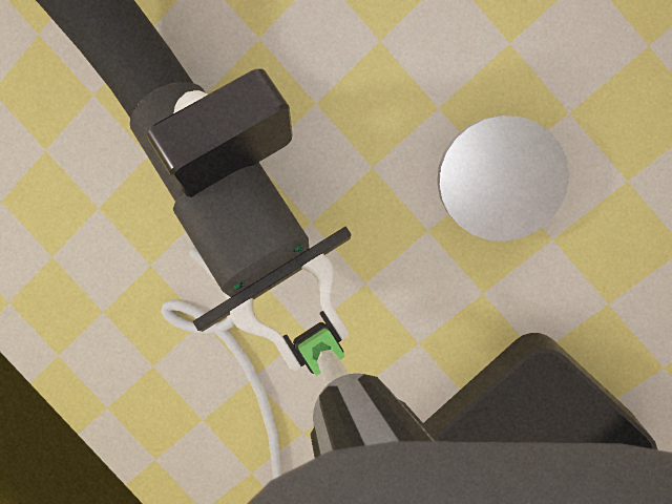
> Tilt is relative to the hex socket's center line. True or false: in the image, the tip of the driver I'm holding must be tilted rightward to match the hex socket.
False
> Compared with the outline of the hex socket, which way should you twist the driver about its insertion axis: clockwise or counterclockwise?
Twist it counterclockwise.
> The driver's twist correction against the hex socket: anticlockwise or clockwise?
The twist correction is anticlockwise.
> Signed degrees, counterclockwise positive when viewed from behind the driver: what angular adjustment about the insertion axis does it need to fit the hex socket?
+23.0
